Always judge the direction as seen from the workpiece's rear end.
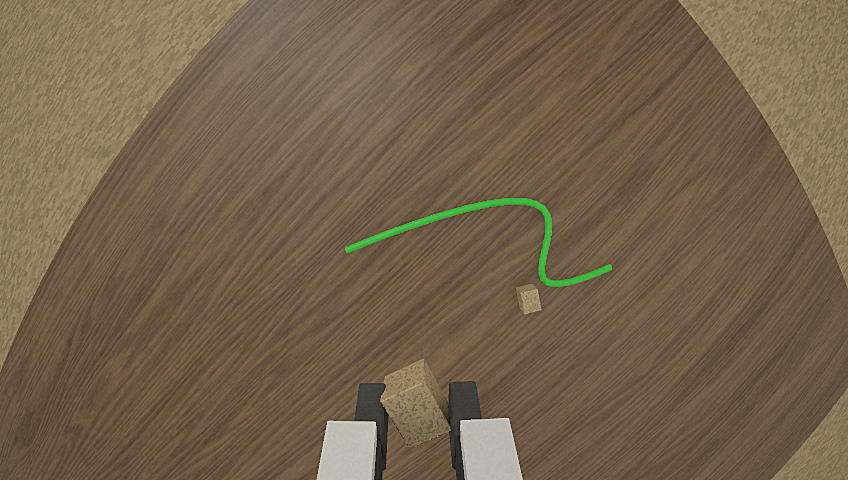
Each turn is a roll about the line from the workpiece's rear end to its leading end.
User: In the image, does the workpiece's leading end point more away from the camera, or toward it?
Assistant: Away
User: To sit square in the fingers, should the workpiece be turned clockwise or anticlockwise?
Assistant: Clockwise
